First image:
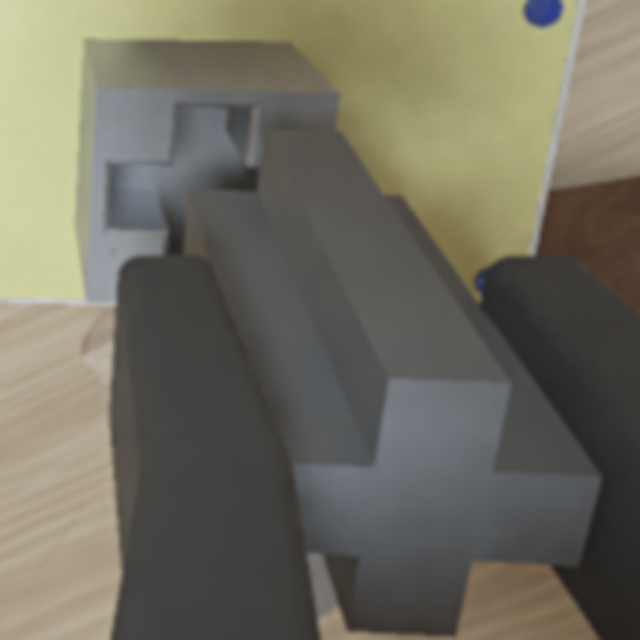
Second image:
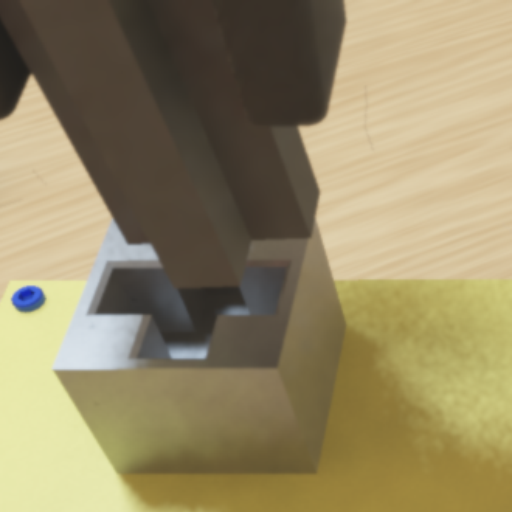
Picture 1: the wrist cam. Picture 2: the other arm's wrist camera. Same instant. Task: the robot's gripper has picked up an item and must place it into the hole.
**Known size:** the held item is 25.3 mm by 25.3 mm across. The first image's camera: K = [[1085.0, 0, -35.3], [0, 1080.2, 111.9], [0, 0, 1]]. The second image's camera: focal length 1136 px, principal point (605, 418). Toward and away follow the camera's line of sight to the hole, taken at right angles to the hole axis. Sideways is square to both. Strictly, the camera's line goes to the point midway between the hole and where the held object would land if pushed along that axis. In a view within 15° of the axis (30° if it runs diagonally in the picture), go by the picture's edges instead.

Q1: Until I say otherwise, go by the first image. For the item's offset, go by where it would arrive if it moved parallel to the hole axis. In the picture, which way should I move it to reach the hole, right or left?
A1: left
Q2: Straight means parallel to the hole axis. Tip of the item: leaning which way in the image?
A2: Right
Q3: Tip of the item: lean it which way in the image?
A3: Left
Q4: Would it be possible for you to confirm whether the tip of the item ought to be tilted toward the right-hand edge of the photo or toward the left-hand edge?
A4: It ought to be tilted toward the left-hand edge.
